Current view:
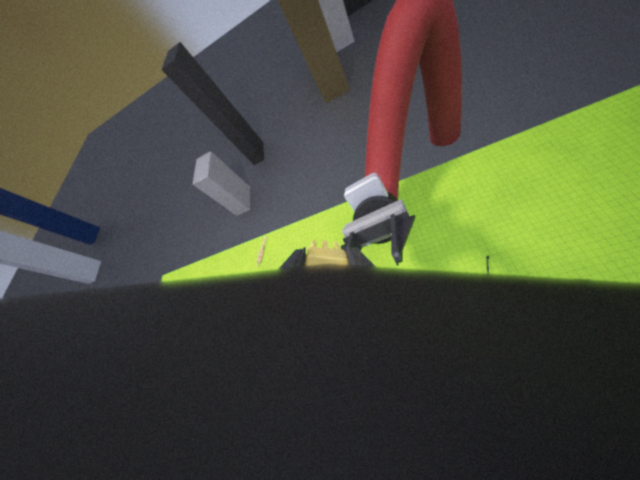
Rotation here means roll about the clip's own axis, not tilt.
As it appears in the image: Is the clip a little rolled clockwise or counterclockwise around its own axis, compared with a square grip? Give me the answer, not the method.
clockwise
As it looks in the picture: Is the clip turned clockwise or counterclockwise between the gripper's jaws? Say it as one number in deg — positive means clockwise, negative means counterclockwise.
8
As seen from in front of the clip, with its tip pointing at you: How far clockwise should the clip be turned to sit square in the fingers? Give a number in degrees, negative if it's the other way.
8
